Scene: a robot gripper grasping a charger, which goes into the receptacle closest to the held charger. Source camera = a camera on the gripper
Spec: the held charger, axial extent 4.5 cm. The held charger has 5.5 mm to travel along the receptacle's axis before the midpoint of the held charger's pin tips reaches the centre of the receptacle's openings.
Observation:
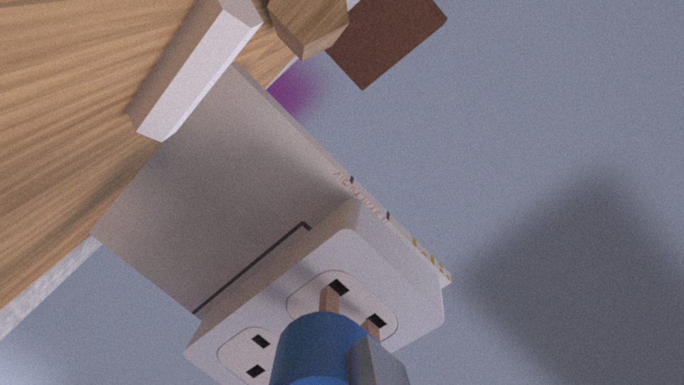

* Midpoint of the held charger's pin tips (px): (333, 323)
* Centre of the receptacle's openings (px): (341, 315)
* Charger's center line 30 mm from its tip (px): (331, 381)
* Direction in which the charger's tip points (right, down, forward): [0.00, -0.34, 0.94]
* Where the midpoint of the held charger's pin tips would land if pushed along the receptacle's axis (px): (335, 313)
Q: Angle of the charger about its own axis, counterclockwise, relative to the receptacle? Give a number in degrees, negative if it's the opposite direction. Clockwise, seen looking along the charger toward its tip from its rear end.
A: +1.2
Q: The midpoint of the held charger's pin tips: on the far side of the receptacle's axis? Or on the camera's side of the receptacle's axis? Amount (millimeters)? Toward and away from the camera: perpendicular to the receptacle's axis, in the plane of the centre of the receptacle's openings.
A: Camera's side, 0.5 mm
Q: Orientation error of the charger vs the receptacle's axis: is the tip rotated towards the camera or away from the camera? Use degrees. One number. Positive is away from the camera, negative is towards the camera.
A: +8.6
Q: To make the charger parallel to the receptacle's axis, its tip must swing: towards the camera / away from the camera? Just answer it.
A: Towards
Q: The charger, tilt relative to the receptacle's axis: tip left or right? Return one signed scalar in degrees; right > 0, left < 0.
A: -6.6
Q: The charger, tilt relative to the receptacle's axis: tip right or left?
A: Left
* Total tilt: 10.8°
